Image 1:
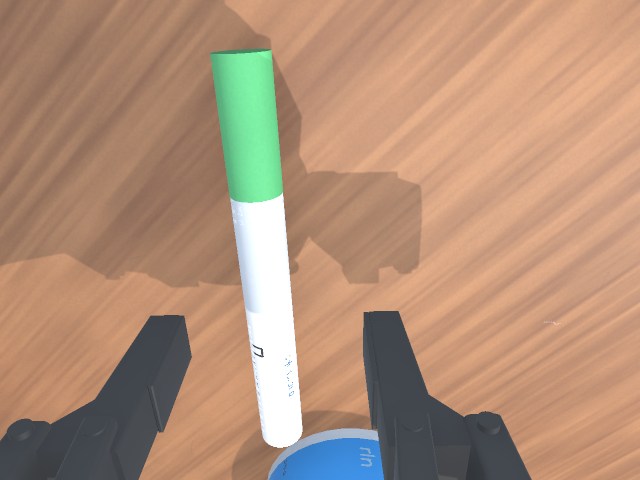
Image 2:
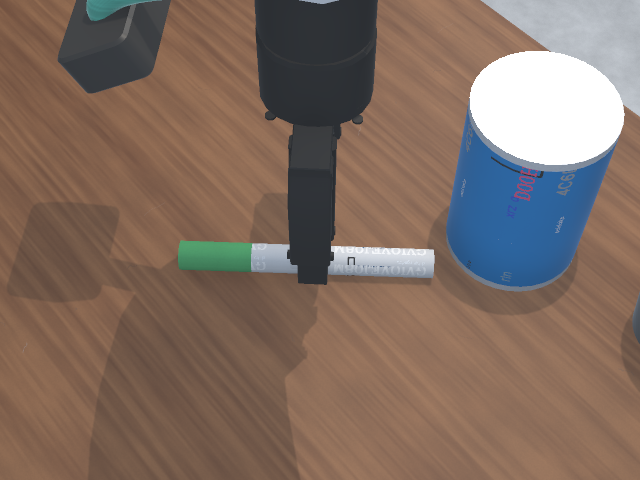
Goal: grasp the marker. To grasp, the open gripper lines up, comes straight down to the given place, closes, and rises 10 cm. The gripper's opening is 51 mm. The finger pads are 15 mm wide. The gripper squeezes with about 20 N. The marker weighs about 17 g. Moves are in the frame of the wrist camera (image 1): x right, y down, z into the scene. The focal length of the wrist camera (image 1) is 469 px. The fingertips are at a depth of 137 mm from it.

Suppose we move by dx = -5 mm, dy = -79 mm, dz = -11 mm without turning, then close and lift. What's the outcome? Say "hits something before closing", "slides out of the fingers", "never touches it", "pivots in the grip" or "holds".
holds

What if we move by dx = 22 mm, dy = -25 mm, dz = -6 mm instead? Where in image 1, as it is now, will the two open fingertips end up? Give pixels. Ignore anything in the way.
(260, 251) and (443, 247)

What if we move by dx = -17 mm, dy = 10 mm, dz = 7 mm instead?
(139, 364) and (305, 361)

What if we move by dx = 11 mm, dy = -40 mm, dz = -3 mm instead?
(223, 200) and (401, 196)

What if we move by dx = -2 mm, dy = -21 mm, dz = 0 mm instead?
(180, 264) and (355, 261)

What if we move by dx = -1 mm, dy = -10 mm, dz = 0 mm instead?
(186, 301) and (361, 298)
